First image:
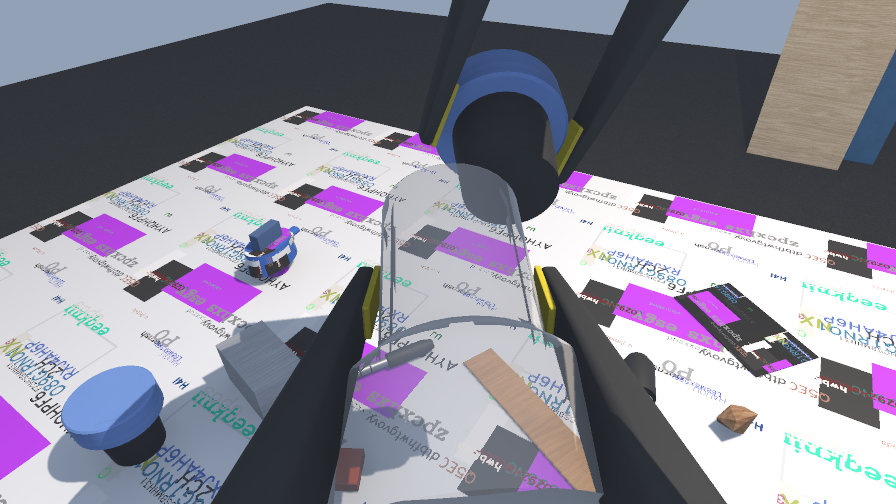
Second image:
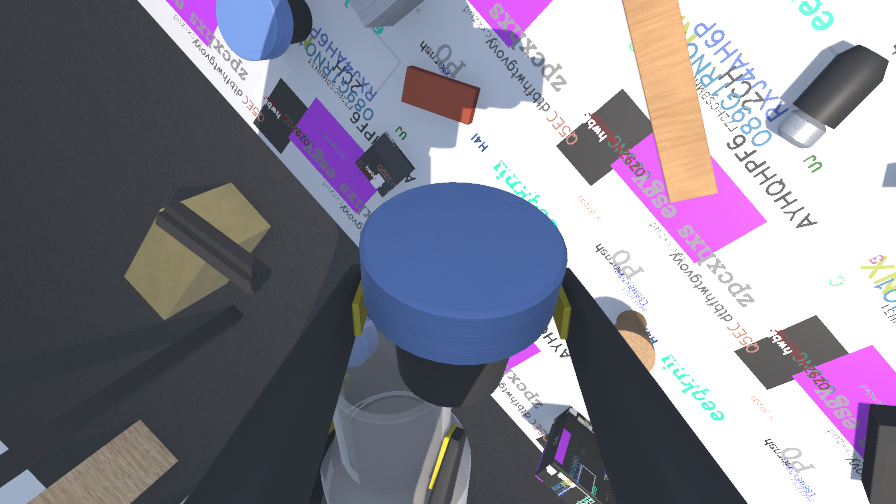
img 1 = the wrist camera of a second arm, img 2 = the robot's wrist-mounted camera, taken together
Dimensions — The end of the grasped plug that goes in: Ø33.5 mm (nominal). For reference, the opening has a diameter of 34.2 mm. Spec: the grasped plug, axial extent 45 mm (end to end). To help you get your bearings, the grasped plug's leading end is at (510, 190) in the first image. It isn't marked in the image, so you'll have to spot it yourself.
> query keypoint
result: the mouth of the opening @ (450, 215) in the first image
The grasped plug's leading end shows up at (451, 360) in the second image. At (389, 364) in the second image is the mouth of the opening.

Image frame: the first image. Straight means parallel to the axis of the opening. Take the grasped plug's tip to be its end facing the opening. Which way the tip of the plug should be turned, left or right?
It should be turned to the right.
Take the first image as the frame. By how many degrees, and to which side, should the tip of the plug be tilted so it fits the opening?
1.6° to the right
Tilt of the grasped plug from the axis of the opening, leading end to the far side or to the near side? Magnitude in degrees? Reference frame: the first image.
1.0° to the near side
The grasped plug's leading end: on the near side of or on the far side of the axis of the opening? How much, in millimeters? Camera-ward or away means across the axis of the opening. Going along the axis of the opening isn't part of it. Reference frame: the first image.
4.9 mm to the far side
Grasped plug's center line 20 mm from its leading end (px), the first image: (503, 150)
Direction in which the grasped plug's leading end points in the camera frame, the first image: [0.03, 0.75, -0.66]
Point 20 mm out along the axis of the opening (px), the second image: (385, 321)
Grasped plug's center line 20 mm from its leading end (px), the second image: (456, 312)
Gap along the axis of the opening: 11.2 mm
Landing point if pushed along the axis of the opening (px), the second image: (450, 383)
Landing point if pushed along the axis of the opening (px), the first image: (515, 216)
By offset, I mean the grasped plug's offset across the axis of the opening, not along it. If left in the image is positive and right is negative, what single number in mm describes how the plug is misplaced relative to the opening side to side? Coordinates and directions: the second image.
-18.2 mm
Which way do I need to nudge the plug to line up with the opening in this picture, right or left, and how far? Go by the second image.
Left, 18.2 mm
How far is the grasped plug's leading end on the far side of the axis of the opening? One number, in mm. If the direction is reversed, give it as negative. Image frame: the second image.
-7.4
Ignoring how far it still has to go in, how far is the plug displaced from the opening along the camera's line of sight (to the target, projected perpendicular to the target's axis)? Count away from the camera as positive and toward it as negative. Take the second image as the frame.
-7.4 mm
